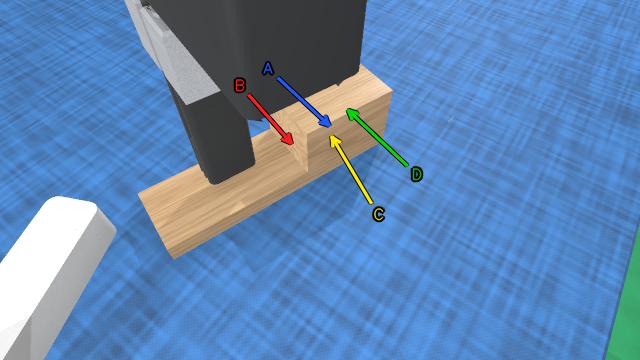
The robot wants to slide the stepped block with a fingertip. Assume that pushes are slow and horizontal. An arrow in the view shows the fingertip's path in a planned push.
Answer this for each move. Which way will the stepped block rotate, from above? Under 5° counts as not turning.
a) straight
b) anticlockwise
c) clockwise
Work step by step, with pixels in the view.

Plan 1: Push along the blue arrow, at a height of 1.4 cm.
Center of mass: (301, 136)
Path: (278, 78) to (328, 124)
Looking along the push, its line passes 1.7 cm left of the center of mass.
Pushing on the left turns it clockwise.
Answer: c
